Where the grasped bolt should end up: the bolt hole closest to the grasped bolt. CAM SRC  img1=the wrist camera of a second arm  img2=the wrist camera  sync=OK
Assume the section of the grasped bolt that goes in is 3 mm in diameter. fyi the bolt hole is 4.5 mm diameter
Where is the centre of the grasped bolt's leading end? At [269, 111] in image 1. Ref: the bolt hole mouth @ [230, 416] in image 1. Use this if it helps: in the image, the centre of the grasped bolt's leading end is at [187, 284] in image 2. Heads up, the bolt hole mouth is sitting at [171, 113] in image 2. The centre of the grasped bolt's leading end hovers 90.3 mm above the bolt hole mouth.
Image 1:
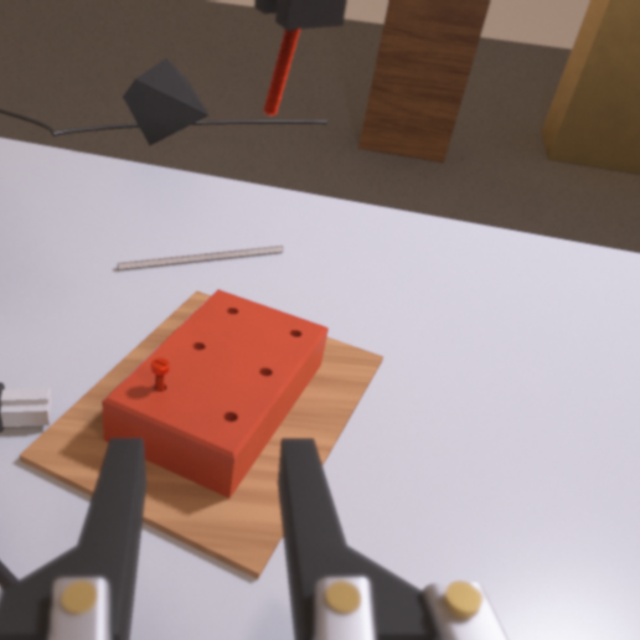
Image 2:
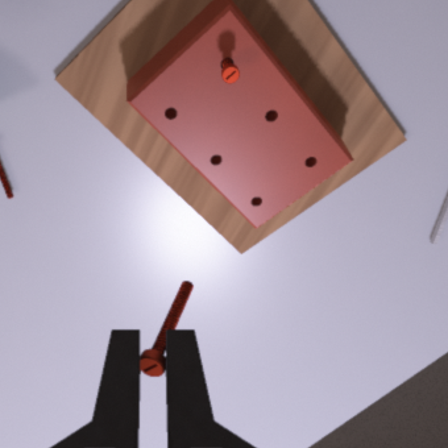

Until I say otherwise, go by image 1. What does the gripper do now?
Swing the grasped bolt's rear end 8° left and 18° farther from the camera, pivoting on its tip. Move the grasped bolt 1.2 mm left. Then slide it straight in.
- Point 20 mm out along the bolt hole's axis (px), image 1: [236, 365]
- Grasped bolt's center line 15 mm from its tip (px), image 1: [287, 47]
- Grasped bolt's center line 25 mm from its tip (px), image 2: [153, 362]
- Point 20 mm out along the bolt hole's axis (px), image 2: [173, 139]
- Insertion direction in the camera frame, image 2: [-0.02, -0.64, 0.77]
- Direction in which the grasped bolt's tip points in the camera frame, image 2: [0.32, -0.60, 0.74]
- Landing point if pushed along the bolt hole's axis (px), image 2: [170, 117]
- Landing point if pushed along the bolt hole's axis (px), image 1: [234, 416]
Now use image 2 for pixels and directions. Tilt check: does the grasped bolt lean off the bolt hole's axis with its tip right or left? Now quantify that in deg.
Right, 20°
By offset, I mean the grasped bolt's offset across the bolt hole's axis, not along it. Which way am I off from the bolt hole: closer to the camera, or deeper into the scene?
Deeper into the scene.
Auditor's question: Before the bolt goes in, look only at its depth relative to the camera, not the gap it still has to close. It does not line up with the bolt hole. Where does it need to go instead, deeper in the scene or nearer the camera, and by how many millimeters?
Nearer the camera, 1.3 mm
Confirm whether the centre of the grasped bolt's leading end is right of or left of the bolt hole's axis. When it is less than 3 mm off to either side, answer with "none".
none
